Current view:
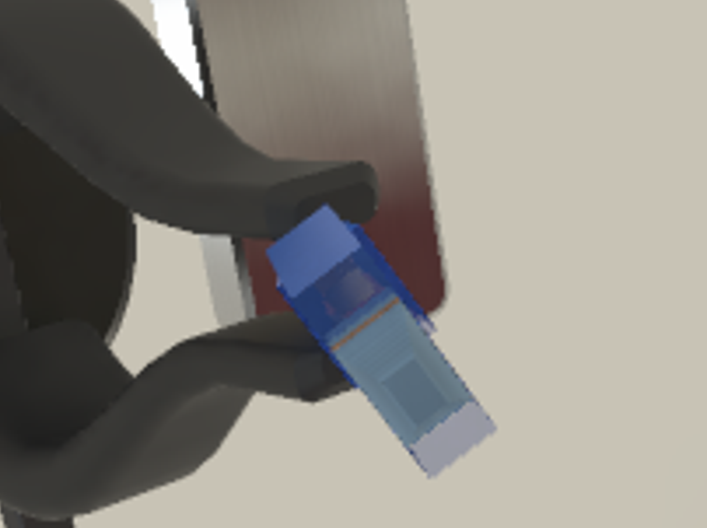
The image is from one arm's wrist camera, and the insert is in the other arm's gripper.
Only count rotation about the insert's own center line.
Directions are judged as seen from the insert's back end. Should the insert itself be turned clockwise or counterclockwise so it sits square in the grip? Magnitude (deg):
27 degrees counterclockwise
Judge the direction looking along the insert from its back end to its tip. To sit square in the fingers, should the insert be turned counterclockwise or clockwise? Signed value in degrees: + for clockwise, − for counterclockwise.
-27
